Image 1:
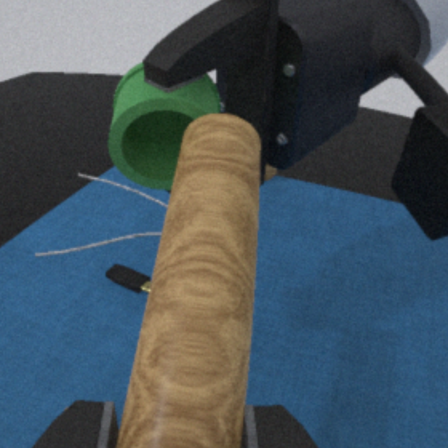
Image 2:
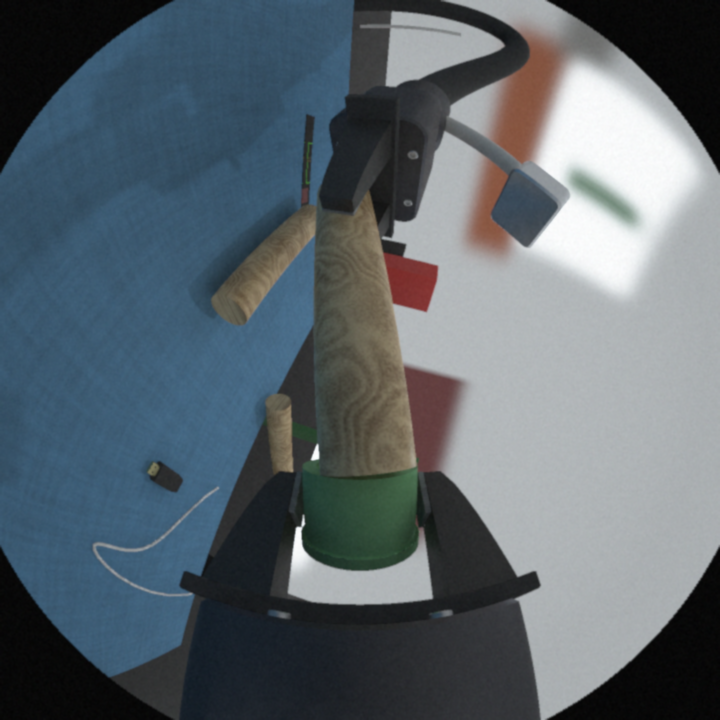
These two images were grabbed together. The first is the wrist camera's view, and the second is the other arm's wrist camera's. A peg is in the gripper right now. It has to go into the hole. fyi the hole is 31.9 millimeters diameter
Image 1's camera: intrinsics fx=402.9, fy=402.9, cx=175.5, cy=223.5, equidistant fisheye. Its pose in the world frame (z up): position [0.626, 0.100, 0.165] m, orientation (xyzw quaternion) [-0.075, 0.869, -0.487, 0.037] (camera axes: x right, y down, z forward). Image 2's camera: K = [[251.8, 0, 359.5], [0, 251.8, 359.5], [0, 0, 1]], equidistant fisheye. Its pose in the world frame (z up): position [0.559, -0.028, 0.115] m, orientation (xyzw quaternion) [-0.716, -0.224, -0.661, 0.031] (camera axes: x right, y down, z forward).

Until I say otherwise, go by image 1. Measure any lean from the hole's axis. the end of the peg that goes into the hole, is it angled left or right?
right
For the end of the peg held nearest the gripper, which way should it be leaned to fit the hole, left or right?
right
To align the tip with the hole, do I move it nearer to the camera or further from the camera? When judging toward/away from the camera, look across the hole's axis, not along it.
further
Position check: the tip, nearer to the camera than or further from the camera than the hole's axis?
nearer
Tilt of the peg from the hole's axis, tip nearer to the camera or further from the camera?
nearer
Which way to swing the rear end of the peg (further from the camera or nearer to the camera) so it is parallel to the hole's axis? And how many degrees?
5 degrees nearer
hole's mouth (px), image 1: (165, 147)
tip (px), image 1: (221, 144)
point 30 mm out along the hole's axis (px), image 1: (162, 206)
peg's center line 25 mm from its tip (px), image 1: (215, 197)
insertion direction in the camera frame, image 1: [0.00, -0.73, 0.68]
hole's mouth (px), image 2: (359, 465)
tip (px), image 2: (368, 470)
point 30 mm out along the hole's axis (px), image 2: (359, 383)
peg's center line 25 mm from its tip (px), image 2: (360, 386)
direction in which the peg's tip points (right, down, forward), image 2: [0.09, 0.93, -0.36]
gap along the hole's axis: 3 mm
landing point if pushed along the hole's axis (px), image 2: (368, 479)
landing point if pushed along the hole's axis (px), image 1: (221, 140)
